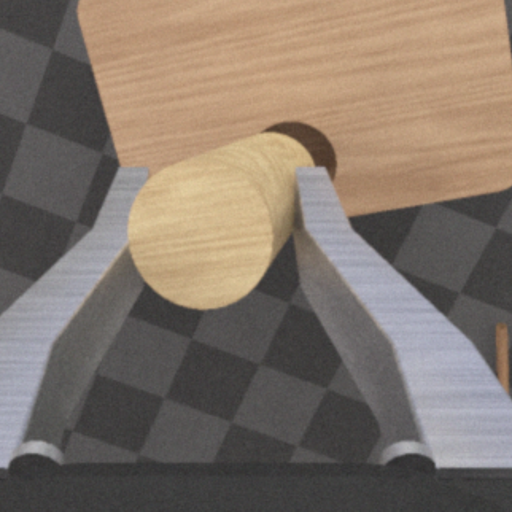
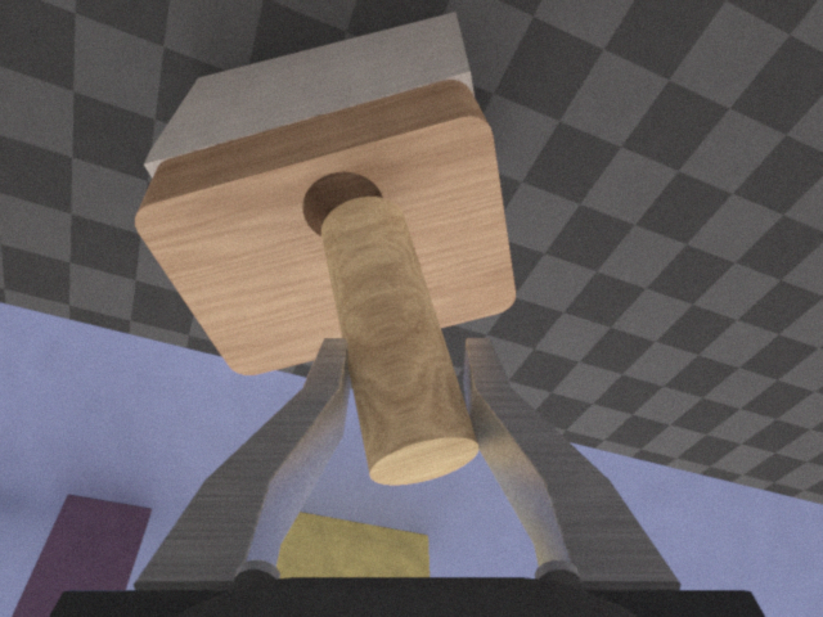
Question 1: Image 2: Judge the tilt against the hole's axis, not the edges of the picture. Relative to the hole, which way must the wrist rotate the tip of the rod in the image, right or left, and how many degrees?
Right, 6.6 degrees
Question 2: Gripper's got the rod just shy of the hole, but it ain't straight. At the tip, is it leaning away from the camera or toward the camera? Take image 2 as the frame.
Toward
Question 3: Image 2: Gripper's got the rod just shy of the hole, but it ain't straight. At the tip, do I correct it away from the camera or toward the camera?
Away
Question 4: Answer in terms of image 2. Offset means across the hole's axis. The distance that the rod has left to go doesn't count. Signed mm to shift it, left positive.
5.0 mm
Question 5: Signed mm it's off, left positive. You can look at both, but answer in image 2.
-5.0 mm
